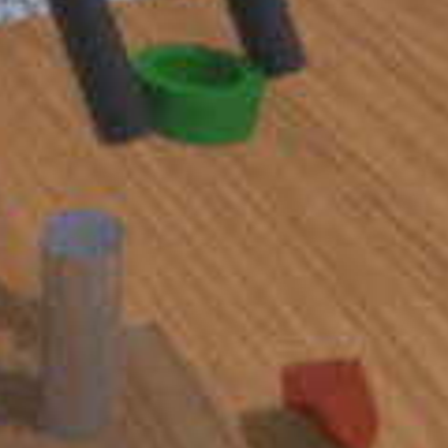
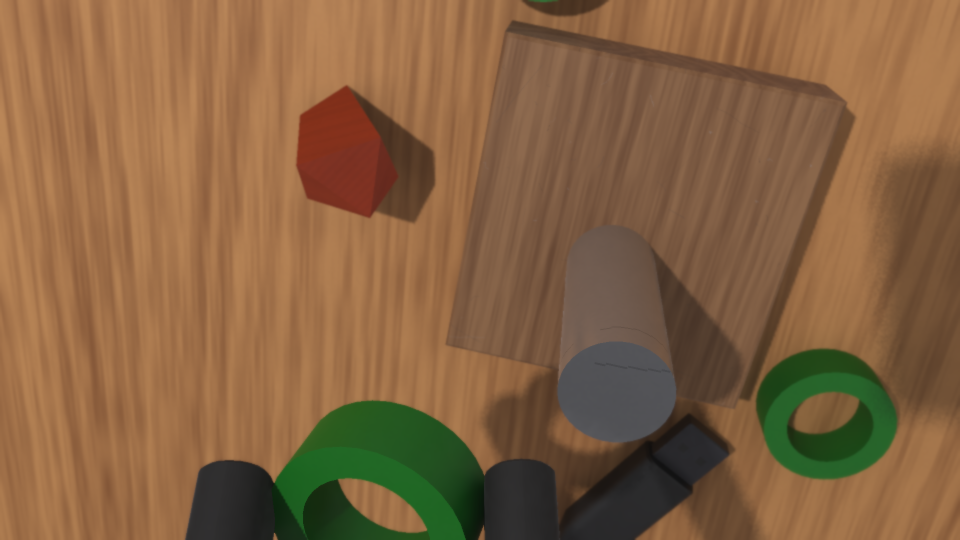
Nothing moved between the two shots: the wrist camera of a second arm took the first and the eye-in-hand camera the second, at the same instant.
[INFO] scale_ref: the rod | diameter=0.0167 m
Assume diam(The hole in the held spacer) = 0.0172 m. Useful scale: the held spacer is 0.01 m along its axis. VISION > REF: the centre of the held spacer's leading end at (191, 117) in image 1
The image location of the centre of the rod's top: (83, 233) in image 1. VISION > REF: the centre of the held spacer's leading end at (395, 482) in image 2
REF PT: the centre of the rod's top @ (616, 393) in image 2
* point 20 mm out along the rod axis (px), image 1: (84, 144)
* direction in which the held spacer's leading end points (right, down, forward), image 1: [-0.10, 0.83, 0.55]
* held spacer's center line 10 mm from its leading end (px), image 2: (367, 532)
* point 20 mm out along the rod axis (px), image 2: (620, 481)
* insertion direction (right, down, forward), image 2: [0.12, -0.40, 0.91]
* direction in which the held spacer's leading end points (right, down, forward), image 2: [0.27, -0.41, 0.87]
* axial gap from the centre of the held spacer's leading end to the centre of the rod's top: 13.1 mm
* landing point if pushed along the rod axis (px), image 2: (413, 427)
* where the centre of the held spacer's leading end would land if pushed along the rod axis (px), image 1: (188, 173)

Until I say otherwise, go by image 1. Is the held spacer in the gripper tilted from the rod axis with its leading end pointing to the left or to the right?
left

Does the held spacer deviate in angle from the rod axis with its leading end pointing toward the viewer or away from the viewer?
toward

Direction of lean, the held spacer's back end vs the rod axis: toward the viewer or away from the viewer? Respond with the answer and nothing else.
away

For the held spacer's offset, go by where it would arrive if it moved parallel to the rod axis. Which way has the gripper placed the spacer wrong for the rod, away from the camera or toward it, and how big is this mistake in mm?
Away from the camera, 23.1 mm.

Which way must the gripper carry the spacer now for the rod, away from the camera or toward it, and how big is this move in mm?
Toward the camera, 23.1 mm.

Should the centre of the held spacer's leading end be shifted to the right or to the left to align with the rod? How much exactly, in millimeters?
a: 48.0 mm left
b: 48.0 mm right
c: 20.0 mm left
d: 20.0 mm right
c

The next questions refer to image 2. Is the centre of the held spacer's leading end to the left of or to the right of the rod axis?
left
